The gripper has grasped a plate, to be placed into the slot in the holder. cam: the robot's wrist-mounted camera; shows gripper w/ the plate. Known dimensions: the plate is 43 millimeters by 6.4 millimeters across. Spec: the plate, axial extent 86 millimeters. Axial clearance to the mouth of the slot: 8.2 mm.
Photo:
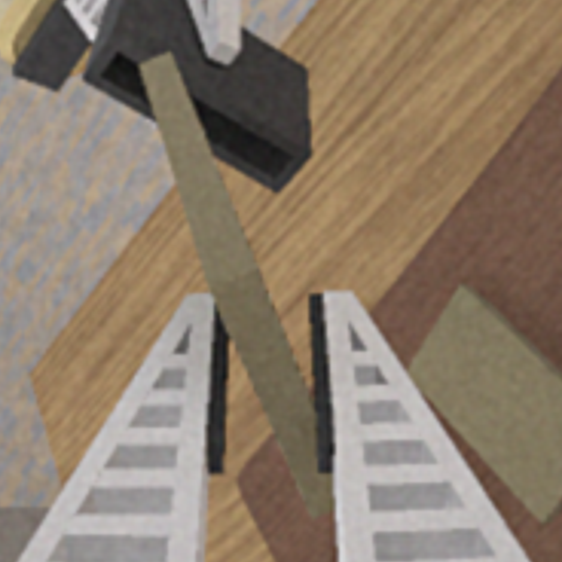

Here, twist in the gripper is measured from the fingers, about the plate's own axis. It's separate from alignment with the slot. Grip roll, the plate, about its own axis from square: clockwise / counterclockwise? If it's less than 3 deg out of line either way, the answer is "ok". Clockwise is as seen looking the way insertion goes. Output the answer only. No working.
counterclockwise
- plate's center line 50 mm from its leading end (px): (238,273)
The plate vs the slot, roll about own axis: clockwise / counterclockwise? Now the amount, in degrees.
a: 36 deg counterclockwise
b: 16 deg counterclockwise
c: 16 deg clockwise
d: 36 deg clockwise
d
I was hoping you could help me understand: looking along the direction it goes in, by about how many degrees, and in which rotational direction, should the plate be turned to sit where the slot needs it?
36° counterclockwise
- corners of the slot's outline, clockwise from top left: (117,50), (295,157), (275,179), (99,76)
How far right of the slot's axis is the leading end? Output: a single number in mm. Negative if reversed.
-0.2
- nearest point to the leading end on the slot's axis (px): (196,138)
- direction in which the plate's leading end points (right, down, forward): [-0.18, -0.46, 0.87]
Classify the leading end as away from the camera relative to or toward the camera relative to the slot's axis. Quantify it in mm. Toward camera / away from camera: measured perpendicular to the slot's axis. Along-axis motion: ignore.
away, 3.1 mm
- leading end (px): (193,151)
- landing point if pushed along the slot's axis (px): (196,129)
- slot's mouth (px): (198,117)
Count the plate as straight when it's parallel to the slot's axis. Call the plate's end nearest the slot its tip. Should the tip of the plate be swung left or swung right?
It should be swung right.
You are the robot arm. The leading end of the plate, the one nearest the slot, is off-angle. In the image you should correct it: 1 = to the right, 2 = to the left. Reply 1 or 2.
1
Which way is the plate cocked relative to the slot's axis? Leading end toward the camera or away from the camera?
away
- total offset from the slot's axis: 3.1 mm
